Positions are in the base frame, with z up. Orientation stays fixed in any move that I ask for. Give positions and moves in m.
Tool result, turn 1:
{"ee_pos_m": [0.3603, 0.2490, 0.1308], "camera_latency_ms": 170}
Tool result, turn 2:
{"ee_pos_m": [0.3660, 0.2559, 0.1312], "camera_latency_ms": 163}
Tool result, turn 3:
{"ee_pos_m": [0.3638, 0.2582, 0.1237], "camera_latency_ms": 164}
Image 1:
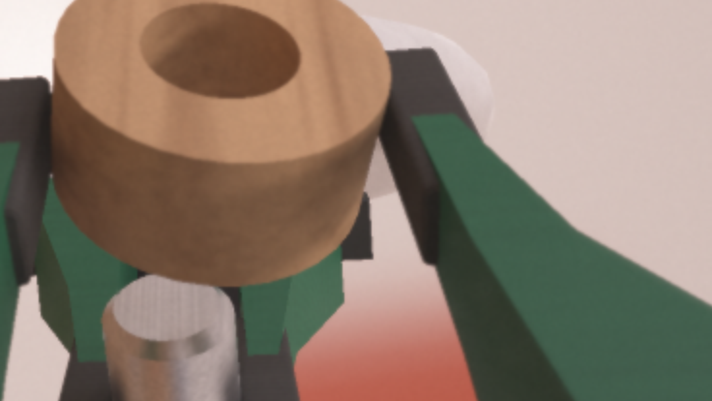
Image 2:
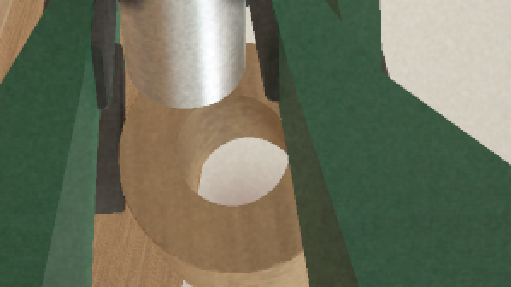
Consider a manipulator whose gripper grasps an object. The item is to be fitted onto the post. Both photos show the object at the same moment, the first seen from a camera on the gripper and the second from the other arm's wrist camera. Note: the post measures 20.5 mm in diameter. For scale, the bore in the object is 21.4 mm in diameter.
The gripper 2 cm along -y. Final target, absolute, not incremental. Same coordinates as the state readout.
[0.3638, 0.2382, 0.1237]
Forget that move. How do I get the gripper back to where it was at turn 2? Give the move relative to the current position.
[0.0022, -0.0023, 0.0075]
